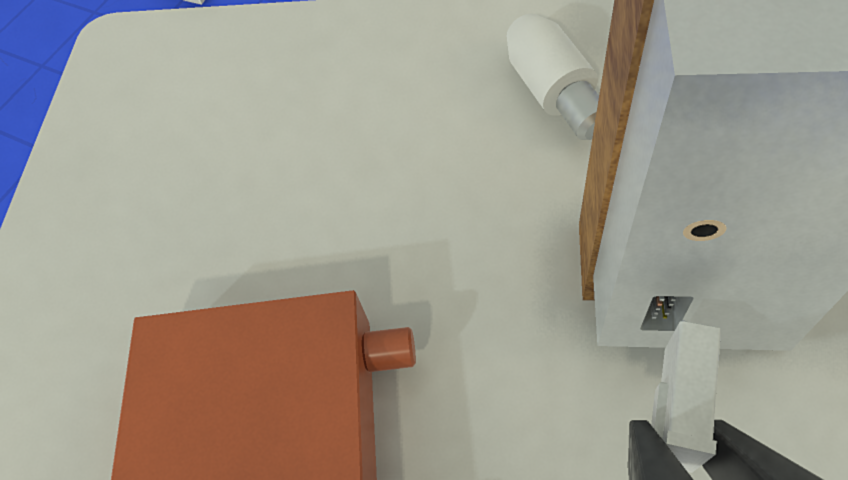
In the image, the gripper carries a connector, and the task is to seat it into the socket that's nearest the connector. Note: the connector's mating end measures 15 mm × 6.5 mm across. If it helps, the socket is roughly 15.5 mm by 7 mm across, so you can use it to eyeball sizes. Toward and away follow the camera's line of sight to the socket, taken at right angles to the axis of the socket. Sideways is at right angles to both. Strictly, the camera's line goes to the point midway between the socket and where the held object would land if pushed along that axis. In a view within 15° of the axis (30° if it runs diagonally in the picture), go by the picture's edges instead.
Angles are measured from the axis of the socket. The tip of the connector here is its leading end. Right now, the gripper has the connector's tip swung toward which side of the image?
Right

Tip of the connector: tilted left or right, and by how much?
Right by 11°

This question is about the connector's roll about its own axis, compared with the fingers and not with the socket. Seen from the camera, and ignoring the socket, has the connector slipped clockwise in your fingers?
No

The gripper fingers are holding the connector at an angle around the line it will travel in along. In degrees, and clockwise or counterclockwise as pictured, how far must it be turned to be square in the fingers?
6 degrees, clockwise

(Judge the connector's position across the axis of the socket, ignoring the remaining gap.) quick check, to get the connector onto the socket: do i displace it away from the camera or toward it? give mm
away from the camera, 3 mm

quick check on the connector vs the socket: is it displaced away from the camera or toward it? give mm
toward the camera, 3 mm

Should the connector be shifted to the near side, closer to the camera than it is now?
No

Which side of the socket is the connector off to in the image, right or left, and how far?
Right, 4 mm
